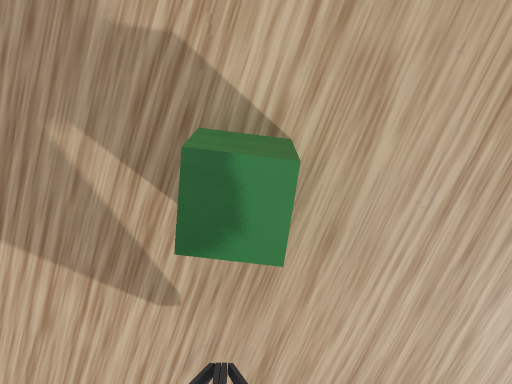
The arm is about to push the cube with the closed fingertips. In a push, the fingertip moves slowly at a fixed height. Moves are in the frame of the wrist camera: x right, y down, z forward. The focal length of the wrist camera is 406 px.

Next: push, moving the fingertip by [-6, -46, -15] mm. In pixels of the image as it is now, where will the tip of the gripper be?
[192, 204]

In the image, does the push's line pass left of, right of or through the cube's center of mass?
Left of it

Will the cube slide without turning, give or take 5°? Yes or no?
No
